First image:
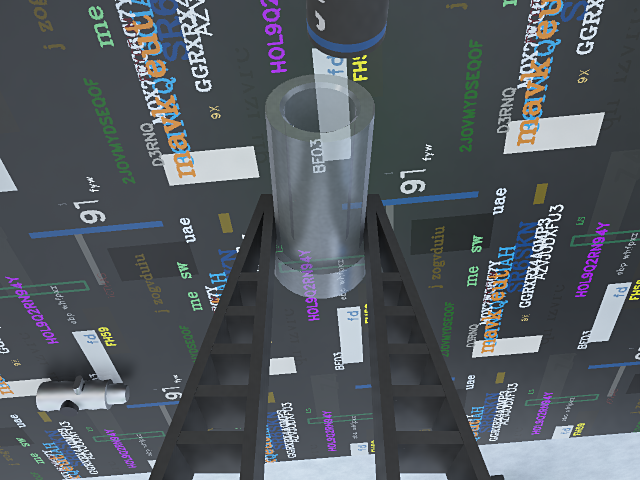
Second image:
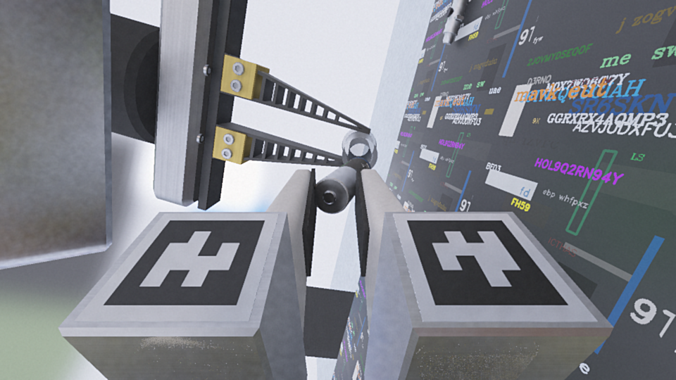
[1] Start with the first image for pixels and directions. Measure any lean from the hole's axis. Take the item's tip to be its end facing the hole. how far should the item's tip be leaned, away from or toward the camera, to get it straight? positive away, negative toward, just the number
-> -11°
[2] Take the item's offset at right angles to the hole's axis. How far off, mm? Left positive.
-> -3.5 mm
